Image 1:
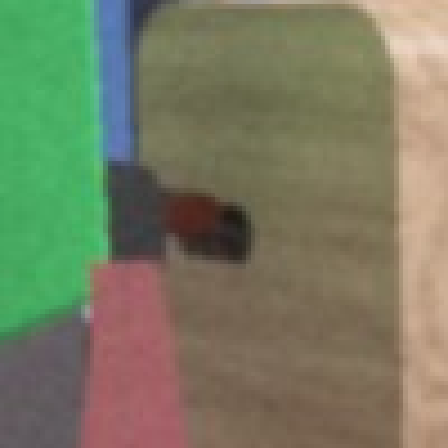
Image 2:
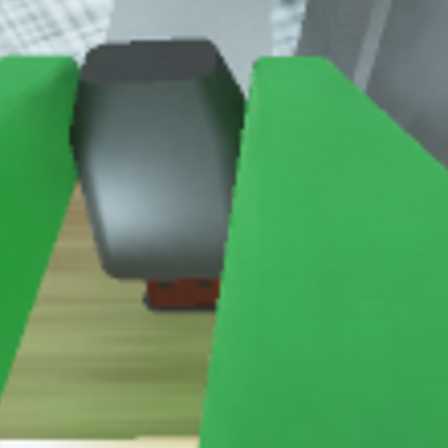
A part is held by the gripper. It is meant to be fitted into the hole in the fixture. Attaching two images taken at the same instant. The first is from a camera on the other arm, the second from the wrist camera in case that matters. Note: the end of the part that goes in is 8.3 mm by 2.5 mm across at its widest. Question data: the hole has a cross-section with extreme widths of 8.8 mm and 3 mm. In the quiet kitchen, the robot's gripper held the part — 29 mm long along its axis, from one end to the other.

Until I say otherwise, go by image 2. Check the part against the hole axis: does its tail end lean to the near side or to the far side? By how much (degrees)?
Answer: far side, 1.1°
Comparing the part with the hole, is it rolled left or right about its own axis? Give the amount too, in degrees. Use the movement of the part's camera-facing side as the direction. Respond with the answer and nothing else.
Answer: left, 1.5°
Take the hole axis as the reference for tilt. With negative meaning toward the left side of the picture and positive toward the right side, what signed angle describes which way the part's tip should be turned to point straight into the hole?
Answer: -3.8°
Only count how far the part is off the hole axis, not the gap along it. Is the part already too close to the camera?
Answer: Yes
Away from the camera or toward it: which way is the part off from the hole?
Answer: toward
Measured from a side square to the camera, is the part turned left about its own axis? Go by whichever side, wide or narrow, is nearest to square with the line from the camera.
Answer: yes
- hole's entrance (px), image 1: (213, 231)
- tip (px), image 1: (187, 208)
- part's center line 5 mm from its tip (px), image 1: (128, 214)
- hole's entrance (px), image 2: (191, 297)
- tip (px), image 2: (190, 297)
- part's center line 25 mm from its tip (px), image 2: (155, 99)
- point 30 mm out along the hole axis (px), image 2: (173, 60)
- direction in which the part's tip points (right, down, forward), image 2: [0.07, 0.83, 0.56]
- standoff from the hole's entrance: 2.0 mm
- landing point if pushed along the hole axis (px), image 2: (191, 310)
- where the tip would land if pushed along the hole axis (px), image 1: (212, 205)
